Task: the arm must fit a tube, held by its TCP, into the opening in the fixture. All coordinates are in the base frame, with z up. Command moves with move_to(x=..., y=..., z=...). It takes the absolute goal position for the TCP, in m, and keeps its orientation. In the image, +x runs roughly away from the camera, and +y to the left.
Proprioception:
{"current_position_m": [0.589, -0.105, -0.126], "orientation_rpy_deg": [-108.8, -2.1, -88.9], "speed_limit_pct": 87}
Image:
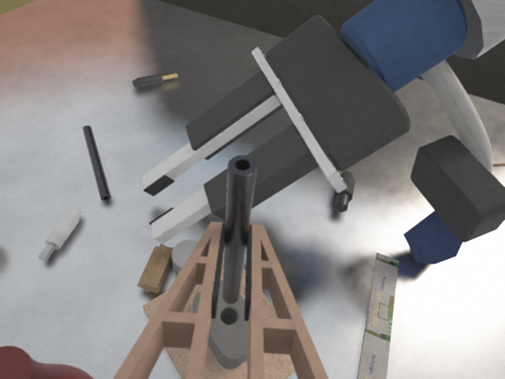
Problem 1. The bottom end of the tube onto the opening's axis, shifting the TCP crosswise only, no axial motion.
move_to(x=0.594, y=-0.106, z=-0.126)
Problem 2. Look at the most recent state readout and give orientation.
[-108.8, -2.1, -88.9]
